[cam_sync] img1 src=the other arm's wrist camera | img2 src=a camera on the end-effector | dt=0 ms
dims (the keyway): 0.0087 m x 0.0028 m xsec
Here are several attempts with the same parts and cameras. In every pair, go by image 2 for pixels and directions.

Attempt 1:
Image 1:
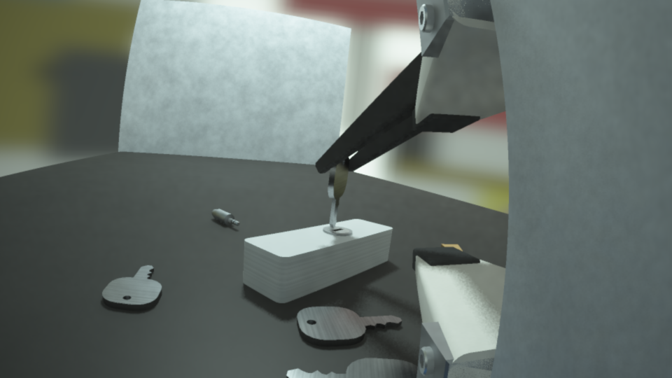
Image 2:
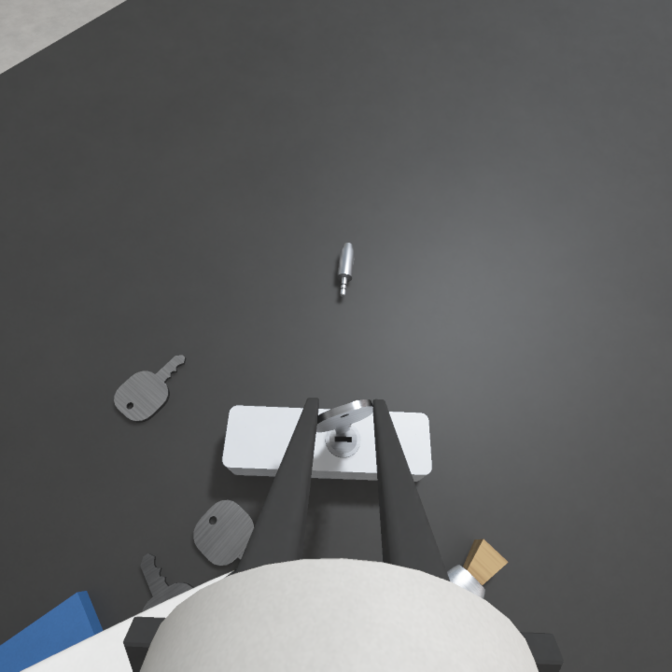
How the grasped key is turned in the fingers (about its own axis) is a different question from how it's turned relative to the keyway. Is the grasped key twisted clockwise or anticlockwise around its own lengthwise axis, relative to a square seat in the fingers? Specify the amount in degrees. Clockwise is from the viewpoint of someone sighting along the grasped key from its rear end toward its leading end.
anticlockwise, 20.1°
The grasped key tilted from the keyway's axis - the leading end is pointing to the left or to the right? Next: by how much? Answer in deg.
right, 2.9°
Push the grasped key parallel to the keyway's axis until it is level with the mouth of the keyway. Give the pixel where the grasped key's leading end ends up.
(343, 431)
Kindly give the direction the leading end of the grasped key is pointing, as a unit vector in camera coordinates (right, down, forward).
[0.02, 0.40, 0.92]

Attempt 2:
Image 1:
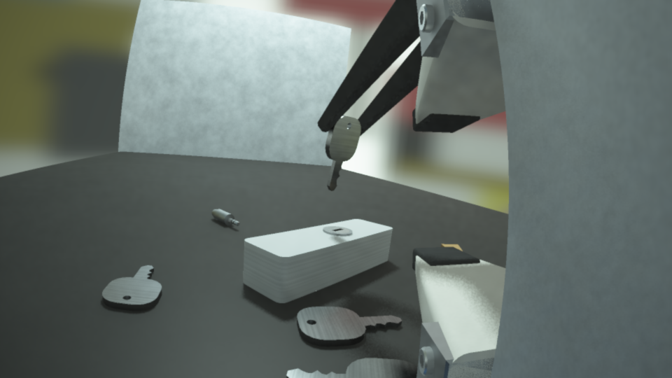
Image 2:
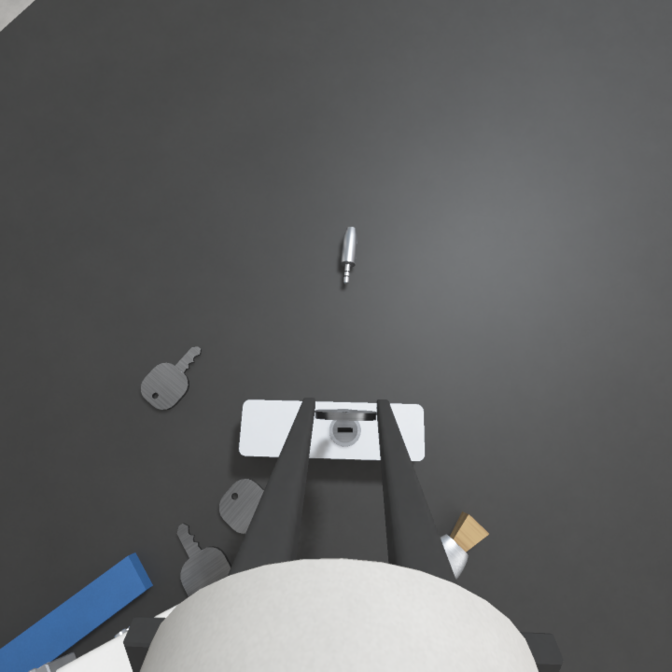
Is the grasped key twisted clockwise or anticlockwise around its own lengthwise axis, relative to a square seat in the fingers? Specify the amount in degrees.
0.0°
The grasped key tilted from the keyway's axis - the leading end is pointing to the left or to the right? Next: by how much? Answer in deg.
right, 0.1°
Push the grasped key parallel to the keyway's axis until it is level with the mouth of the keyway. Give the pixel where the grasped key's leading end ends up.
(345, 415)
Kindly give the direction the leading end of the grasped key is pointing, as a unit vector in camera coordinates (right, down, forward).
[0.02, 0.12, 0.99]
